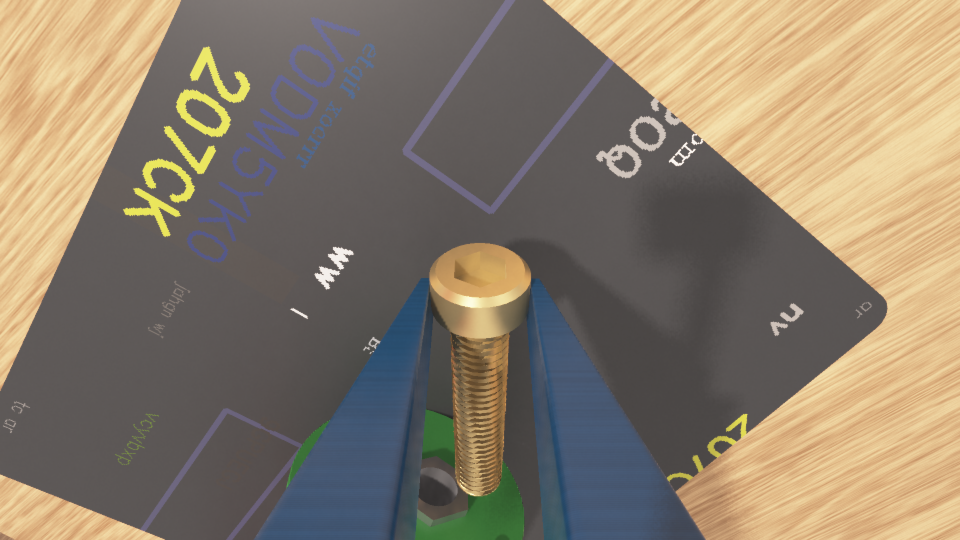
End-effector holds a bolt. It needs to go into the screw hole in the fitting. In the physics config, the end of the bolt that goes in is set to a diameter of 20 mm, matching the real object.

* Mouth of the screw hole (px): (434, 486)
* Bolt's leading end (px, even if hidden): (478, 476)
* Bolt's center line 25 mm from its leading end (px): (479, 441)
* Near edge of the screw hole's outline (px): (426, 503)
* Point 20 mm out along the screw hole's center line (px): (448, 453)
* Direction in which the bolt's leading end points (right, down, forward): [-0.01, 0.79, 0.61]
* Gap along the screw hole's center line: 11.7 mm
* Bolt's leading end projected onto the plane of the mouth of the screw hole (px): (470, 494)
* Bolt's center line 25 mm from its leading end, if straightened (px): (497, 433)
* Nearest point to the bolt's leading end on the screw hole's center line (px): (442, 467)
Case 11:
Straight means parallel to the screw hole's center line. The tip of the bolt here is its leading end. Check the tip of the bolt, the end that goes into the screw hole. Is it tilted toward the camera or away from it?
Away from it
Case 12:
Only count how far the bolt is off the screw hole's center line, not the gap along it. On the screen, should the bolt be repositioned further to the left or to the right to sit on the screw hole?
It should be repositioned further to the left.
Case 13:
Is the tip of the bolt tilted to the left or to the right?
The tip is tilted to the right.
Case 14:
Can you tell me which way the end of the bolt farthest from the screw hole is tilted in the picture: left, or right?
Left
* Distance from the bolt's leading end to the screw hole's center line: 16.2 mm
